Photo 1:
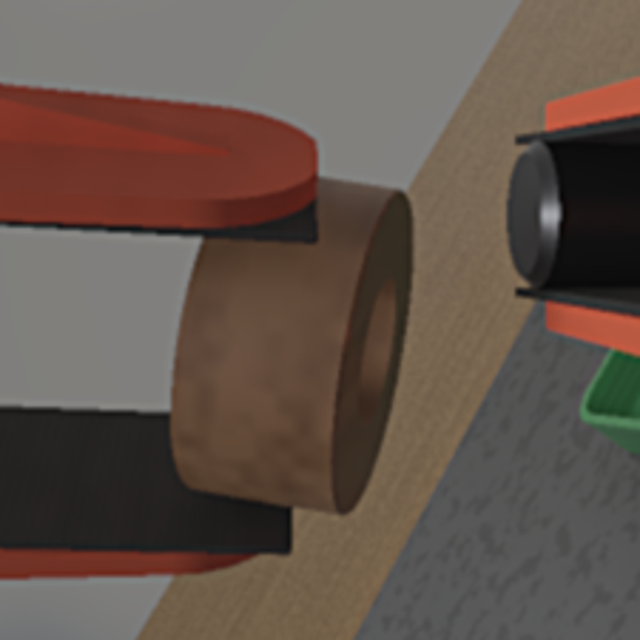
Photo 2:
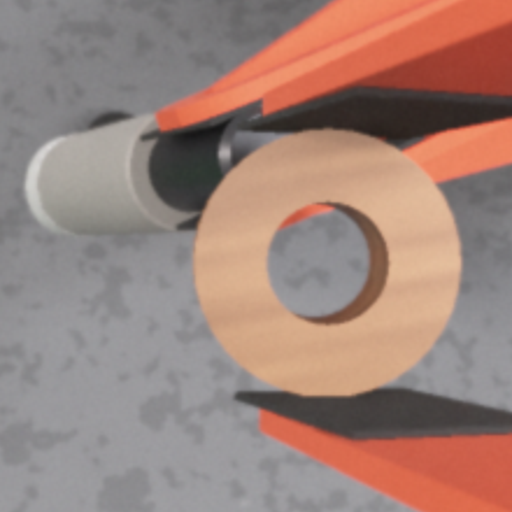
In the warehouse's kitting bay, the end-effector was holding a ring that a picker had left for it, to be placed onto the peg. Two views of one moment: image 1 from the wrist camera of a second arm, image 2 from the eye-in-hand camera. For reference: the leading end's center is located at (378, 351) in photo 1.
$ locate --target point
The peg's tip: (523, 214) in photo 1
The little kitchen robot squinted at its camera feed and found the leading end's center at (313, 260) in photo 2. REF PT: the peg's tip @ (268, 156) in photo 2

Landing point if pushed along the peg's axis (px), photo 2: (268, 260)
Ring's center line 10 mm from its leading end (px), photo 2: (323, 262)
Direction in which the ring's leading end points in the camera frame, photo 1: [0.98, 0.16, -0.10]
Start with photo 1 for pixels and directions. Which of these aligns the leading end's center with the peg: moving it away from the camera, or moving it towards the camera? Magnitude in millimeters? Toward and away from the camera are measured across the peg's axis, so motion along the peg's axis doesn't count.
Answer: 6.4 mm towards
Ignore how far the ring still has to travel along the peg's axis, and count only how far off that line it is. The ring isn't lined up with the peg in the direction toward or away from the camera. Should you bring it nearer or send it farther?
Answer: Nearer
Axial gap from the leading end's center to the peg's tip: 12.8 mm
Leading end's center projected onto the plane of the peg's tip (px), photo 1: (504, 350)
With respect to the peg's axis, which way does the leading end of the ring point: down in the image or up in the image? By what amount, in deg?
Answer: 9.3° down
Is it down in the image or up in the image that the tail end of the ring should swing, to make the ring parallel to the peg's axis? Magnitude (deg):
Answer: 9.3° down
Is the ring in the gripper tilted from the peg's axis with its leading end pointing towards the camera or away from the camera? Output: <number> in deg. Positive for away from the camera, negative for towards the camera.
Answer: -21.6
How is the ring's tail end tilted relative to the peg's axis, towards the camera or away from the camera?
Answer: Away
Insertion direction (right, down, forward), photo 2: [-0.44, 0.00, 0.90]
